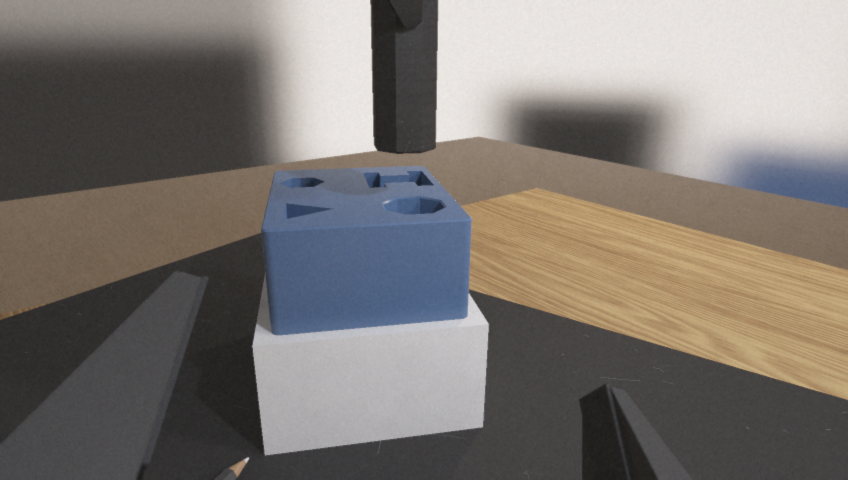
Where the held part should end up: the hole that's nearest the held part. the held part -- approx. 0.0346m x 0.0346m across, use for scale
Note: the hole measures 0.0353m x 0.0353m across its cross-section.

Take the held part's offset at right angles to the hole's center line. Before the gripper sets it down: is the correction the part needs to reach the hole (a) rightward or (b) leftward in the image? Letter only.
a

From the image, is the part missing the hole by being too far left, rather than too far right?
Yes
